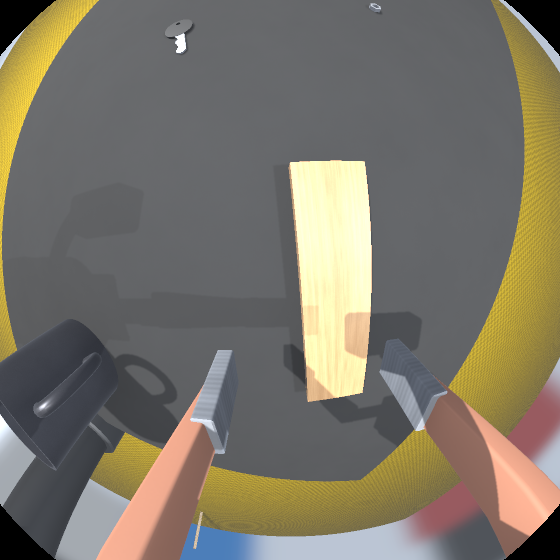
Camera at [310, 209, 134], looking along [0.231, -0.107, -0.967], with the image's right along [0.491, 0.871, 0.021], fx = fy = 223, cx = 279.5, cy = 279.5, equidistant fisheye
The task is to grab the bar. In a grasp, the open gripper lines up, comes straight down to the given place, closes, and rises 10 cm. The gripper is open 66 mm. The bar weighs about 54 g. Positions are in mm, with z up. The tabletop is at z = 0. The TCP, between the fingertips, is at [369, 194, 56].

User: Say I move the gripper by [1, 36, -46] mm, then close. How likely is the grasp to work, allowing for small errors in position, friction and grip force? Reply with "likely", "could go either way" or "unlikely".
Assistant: could go either way

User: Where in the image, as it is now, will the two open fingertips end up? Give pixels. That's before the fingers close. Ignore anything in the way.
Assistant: [300, 297] and [398, 291]
